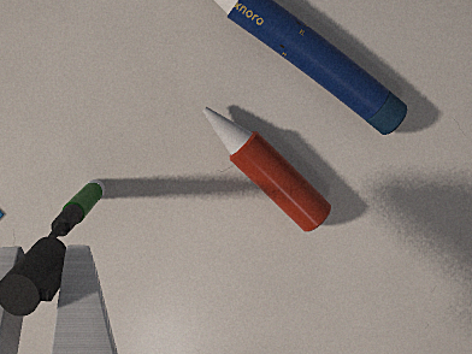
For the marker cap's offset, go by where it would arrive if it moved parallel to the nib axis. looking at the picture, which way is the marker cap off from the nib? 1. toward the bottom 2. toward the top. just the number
1
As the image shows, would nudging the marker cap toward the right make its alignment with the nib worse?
Yes
